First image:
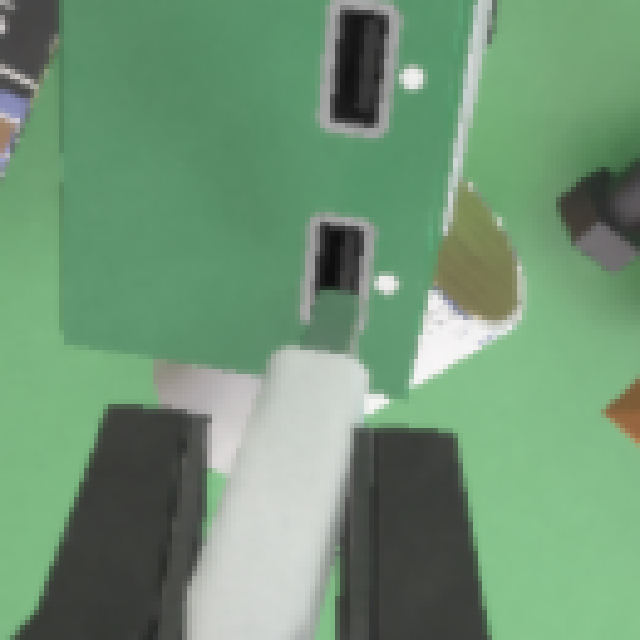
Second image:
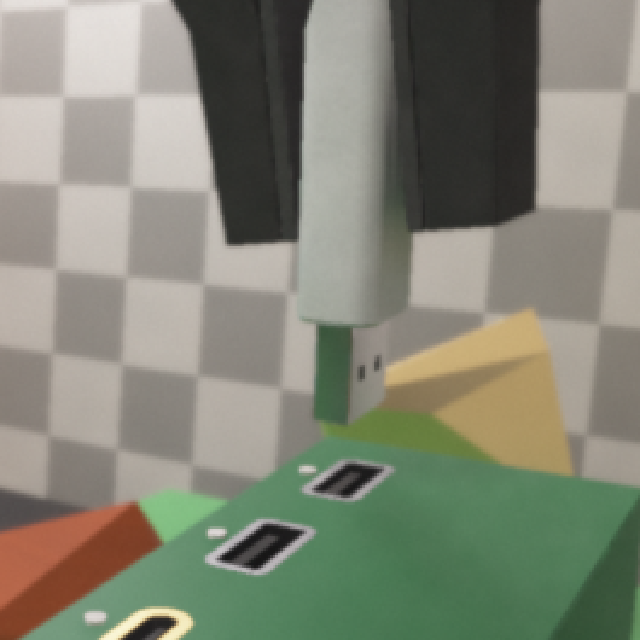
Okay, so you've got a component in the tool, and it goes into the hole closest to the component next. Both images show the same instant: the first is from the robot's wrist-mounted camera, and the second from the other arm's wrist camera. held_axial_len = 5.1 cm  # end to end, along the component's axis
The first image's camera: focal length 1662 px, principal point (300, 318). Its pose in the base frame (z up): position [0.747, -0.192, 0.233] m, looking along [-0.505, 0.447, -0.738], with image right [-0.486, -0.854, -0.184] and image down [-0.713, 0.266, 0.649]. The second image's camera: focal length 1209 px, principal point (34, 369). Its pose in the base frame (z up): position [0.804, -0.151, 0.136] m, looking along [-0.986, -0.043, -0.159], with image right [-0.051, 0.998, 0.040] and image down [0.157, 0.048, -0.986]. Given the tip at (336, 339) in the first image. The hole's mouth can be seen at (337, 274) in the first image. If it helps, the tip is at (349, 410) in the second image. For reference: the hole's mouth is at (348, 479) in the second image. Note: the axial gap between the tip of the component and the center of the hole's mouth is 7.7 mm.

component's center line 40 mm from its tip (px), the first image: (255, 611)
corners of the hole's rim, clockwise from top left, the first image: (319, 220), (366, 228), (355, 326), (310, 318)
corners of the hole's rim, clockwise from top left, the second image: (308, 491), (348, 462), (387, 468), (348, 498)
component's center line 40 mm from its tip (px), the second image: (364, 70)
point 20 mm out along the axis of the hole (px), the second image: (355, 316)
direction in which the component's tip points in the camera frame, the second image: [0.03, 0.96, 0.27]
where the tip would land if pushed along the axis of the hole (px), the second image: (346, 471)
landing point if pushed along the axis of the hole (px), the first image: (347, 298)
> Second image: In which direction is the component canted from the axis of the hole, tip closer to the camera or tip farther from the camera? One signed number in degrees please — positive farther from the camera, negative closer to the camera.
+1
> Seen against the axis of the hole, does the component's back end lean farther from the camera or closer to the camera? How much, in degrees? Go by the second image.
closer, 1°
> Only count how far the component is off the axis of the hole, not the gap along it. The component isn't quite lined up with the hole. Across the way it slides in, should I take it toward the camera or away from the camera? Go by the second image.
toward
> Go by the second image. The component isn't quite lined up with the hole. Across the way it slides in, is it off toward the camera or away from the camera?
away
